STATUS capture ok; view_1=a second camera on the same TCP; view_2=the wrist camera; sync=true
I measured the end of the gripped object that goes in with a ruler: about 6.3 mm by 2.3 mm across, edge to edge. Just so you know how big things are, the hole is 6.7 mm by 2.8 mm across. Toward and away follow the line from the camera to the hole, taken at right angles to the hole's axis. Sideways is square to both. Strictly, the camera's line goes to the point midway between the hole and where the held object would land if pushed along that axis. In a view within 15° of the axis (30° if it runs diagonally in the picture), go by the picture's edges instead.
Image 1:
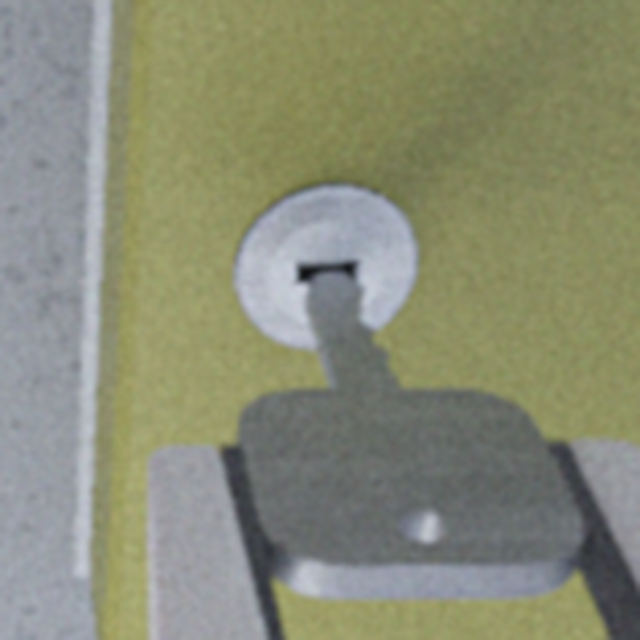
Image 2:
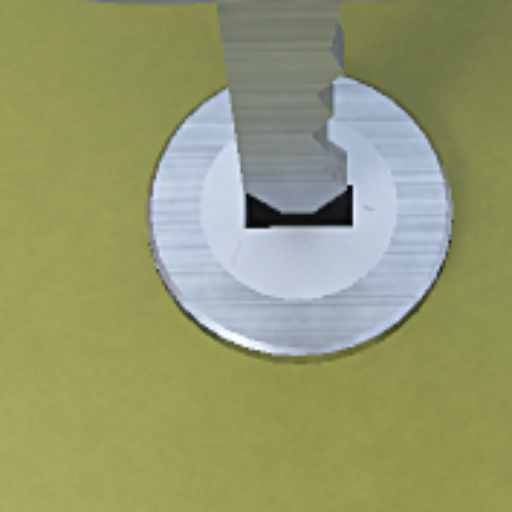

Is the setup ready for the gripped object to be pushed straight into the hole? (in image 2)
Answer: Yes. It's lined up and straight, so slide it straight in.
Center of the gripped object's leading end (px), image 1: (329, 282)
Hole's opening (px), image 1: (327, 272)
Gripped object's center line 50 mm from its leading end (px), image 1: (433, 578)
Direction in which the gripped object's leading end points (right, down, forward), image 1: [0.00, -0.59, 0.81]
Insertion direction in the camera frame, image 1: [0.00, -0.59, 0.81]
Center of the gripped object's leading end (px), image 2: (297, 194)
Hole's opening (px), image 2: (299, 206)
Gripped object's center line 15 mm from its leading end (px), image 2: (287, 63)
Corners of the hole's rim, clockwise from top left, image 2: (244, 186), (352, 185), (353, 227), (244, 228)
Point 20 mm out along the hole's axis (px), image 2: (286, 29)
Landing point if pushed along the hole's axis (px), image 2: (298, 208)
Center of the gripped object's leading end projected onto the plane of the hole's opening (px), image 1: (326, 273)

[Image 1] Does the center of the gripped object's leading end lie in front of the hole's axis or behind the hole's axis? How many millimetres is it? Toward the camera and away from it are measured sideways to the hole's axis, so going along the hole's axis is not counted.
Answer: Behind, 0.1 mm

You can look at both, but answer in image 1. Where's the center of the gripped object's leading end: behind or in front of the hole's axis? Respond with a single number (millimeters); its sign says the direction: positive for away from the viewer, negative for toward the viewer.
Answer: 0.1

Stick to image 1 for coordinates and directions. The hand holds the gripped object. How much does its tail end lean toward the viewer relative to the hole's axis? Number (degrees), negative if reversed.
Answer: 0
